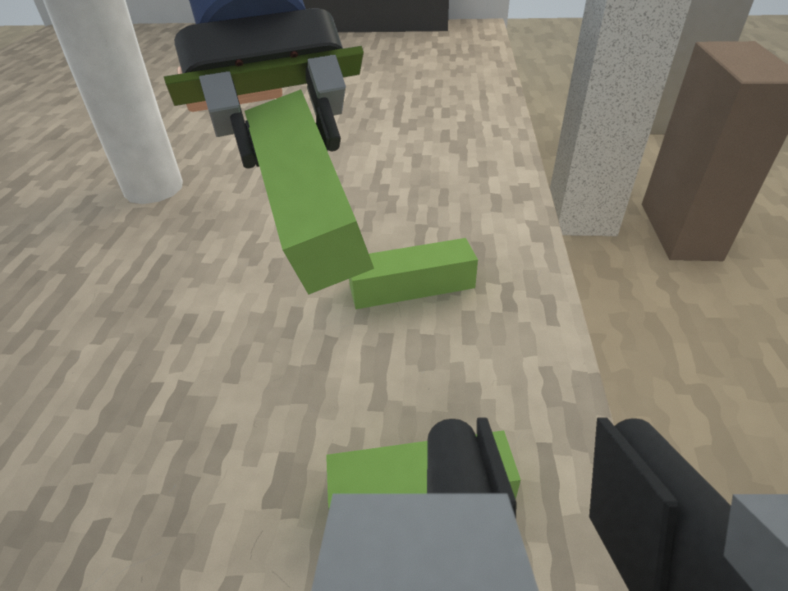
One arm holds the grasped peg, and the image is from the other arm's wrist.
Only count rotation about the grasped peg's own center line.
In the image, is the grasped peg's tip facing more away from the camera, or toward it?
Toward
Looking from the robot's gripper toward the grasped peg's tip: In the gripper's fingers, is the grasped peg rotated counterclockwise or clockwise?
Clockwise
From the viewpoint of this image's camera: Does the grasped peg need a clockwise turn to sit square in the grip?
Yes
